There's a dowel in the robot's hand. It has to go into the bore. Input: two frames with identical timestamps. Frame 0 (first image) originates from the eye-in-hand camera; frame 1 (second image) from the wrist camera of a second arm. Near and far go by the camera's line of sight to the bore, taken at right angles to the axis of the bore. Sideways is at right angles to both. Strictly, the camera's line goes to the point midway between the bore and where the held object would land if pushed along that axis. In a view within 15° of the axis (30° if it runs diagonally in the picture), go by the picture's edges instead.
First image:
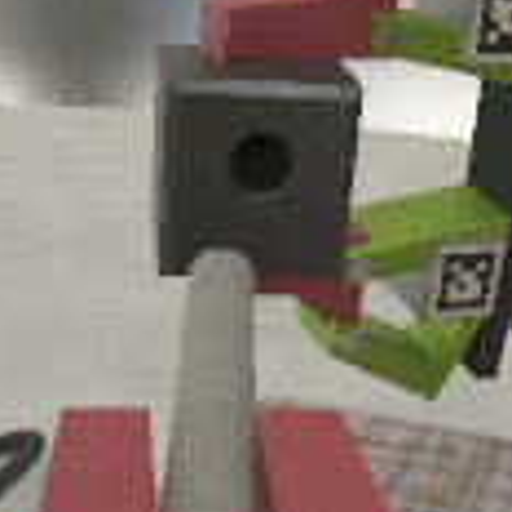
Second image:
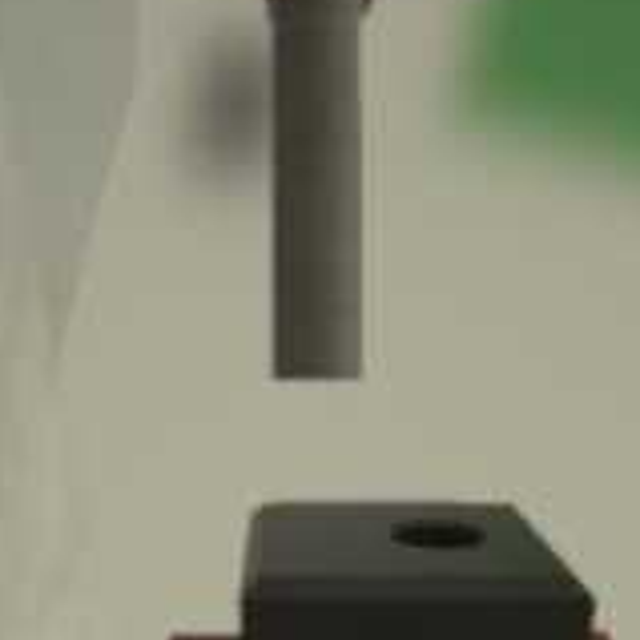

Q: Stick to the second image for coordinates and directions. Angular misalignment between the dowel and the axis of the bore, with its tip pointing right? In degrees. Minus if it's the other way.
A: 0

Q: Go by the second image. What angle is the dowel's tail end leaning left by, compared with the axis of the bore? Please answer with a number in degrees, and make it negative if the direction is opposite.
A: 0

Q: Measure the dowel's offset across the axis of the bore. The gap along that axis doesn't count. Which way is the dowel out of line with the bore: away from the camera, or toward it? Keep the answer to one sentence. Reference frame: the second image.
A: It is out of line away from the camera.

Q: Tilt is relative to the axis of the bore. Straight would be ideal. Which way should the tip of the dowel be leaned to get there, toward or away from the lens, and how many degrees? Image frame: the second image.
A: Away from the lens, 7°

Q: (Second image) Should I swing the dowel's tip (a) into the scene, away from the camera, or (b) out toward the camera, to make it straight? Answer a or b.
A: a

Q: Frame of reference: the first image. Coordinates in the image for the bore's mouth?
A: (262, 165)

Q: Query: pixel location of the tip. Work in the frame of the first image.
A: (221, 278)

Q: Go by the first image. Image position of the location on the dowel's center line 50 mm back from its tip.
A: (209, 483)

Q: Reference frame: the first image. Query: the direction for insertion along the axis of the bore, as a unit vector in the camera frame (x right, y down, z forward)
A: [-0.01, -0.55, 0.84]

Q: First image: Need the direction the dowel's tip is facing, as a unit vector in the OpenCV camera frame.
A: [0.12, -0.54, 0.83]

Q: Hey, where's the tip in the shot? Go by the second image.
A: (316, 380)

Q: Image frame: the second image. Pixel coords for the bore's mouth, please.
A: (437, 533)

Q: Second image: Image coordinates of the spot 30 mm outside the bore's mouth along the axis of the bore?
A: (445, 242)

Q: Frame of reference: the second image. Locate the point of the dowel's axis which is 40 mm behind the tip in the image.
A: (316, 29)

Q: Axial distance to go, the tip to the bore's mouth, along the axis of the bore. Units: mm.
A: 15.0 mm

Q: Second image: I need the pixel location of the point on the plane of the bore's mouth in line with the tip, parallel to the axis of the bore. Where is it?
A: (316, 515)

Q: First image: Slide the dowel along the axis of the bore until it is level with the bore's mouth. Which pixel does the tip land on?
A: (211, 237)

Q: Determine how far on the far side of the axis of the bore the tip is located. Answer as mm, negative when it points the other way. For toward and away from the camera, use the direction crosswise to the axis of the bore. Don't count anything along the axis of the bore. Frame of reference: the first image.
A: 8.9

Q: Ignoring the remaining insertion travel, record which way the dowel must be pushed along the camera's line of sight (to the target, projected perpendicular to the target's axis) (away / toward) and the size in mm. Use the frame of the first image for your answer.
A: Toward, 8.9 mm

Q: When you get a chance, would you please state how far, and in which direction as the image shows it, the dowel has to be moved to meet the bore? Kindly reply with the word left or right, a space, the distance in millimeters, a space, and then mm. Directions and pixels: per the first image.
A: right 11.2 mm
